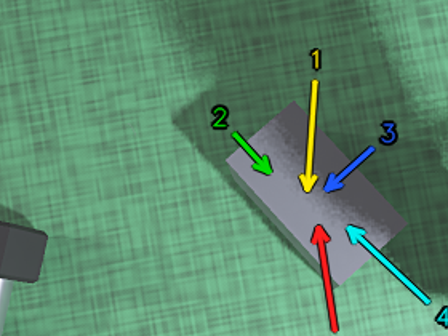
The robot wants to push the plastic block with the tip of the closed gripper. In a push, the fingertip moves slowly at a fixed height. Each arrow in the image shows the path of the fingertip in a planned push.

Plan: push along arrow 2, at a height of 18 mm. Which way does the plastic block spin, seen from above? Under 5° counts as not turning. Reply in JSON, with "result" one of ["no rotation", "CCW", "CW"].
{"result": "no rotation"}
